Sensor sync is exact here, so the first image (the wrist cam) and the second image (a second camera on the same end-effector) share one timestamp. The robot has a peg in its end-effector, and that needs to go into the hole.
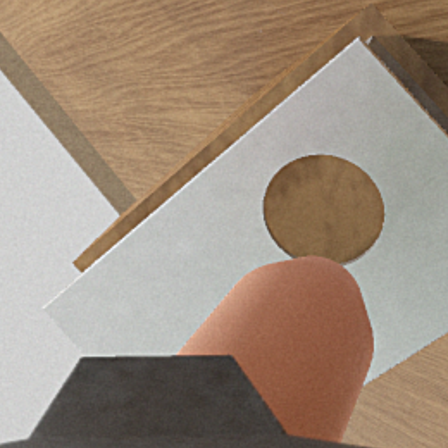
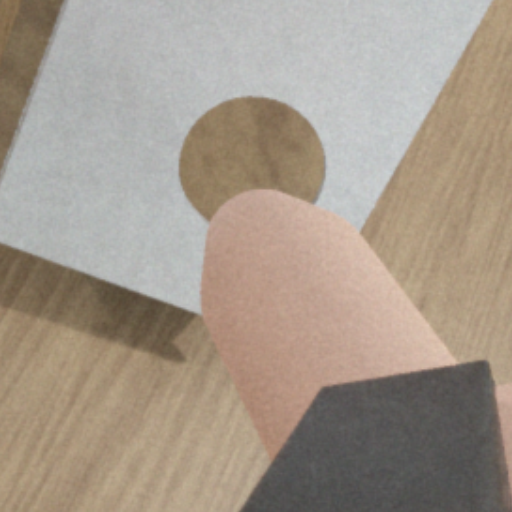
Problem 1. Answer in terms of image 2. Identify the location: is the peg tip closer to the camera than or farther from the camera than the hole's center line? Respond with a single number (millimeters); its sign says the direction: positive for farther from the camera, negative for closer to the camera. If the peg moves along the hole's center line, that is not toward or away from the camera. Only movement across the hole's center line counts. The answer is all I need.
-4.9

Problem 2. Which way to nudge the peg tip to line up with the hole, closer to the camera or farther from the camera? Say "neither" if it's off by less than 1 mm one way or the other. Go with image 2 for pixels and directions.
farther

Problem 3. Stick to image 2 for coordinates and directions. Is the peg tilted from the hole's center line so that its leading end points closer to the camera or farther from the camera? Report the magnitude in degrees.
closer, 1.7 degrees

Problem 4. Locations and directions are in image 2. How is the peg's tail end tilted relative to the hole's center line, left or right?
right

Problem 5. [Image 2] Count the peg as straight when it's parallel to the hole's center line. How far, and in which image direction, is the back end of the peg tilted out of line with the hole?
5.7° to the right

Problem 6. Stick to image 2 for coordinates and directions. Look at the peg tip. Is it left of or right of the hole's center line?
left

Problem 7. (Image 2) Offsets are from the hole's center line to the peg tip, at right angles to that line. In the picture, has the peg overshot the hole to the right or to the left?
It has overshot to the left.
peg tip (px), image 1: [317, 298]
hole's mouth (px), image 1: [322, 212]
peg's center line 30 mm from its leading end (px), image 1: [272, 373]
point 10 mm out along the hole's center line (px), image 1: [316, 228]
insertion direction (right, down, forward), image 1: [0.32, -0.27, 0.91]
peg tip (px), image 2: [259, 241]
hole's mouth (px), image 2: [254, 170]
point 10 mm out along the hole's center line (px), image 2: [264, 194]
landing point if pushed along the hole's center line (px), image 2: [226, 152]
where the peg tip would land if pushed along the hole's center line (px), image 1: [337, 234]

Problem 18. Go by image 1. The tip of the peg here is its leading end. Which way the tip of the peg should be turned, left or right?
It should be turned to the left.

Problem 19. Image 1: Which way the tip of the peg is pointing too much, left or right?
It points too much to the right.
